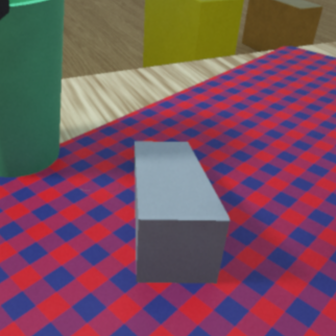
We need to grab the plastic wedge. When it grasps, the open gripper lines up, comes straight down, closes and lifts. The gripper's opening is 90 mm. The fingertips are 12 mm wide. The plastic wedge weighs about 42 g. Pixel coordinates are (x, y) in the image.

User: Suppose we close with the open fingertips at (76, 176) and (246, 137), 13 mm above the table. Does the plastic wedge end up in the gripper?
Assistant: No.
